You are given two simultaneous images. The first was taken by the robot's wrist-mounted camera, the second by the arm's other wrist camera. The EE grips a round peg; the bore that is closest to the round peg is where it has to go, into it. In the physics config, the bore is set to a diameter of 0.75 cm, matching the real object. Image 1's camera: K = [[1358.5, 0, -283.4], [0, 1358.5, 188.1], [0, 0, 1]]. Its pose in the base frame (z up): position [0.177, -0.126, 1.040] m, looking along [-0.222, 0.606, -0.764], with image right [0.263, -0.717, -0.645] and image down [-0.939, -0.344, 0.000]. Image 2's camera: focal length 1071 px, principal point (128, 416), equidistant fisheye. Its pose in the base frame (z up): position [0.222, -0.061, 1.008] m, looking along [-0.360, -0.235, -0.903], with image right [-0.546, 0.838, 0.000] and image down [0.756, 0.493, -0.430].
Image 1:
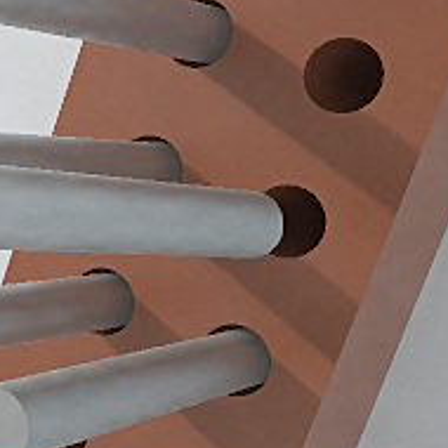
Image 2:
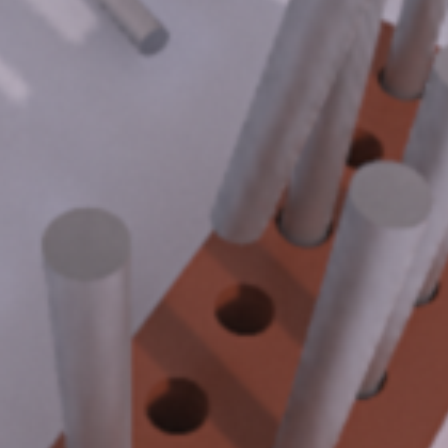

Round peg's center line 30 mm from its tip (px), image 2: (313, 37)
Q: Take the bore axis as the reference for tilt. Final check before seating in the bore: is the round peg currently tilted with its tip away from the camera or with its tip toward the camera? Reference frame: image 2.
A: It is tilted with its tip 3° away from the camera.
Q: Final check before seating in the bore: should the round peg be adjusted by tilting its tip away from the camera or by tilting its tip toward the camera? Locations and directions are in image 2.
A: It should be adjusted by tilting its tip 3° toward the camera.
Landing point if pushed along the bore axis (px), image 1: (312, 220)
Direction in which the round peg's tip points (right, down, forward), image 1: [0.74, 0.05, 0.67]
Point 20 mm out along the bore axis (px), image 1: (215, 225)
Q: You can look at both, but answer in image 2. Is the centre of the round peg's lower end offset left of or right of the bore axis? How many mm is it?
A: Left, 2.4 mm
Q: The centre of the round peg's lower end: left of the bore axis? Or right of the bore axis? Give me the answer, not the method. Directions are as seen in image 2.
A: Left
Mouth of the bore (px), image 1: (287, 221)
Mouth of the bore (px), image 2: (244, 309)
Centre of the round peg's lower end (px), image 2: (238, 219)
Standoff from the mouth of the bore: 17.8 mm
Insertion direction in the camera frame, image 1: [0.65, 0.00, 0.76]
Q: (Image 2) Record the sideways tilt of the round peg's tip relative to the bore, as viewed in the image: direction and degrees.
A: Left, 8°
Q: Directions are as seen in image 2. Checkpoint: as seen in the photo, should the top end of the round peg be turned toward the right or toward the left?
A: left
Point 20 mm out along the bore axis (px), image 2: (262, 211)
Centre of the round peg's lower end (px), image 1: (250, 224)
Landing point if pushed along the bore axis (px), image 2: (225, 306)
